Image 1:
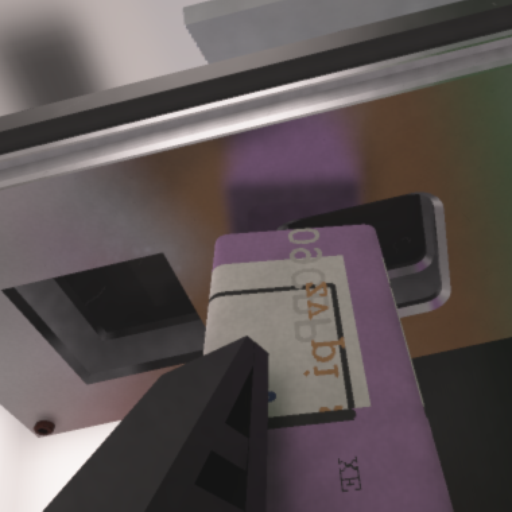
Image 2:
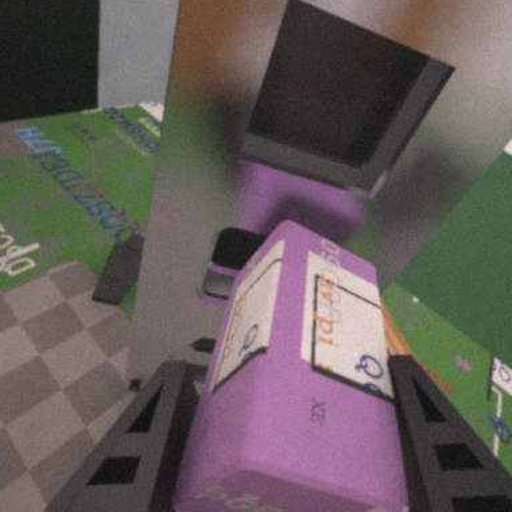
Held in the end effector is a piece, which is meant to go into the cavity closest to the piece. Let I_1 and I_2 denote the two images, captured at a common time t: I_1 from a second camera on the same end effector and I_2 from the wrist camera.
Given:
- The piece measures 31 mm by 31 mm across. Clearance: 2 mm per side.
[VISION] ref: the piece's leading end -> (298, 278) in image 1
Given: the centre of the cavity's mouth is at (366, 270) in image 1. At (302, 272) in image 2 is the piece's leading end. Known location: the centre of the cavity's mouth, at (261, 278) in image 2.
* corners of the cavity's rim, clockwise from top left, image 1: (274, 231), (434, 194), (445, 303), (311, 332)
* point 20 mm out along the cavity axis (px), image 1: (384, 341)
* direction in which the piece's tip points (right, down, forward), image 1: [-0.11, -0.63, 0.77]
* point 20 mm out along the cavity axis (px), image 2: (256, 335)
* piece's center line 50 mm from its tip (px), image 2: (283, 494)
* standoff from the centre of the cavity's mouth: 6.8 mm
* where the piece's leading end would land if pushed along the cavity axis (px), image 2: (302, 255)
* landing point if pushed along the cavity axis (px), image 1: (297, 257)
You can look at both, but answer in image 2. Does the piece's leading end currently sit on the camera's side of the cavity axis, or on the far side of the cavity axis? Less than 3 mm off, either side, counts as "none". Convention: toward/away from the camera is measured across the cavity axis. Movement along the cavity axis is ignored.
camera's side
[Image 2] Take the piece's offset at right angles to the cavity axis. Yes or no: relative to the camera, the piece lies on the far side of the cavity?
No
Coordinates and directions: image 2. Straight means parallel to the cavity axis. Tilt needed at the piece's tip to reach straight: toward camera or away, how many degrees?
Toward, 2°
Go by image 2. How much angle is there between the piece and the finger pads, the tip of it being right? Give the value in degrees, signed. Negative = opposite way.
6
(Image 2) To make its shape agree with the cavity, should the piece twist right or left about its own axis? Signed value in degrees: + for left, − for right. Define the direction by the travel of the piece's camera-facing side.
12
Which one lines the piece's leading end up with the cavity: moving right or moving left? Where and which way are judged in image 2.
left
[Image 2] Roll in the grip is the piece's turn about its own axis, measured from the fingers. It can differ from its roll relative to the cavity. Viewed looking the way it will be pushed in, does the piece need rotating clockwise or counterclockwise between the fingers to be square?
counterclockwise
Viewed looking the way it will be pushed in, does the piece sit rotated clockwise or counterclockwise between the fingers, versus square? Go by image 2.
clockwise
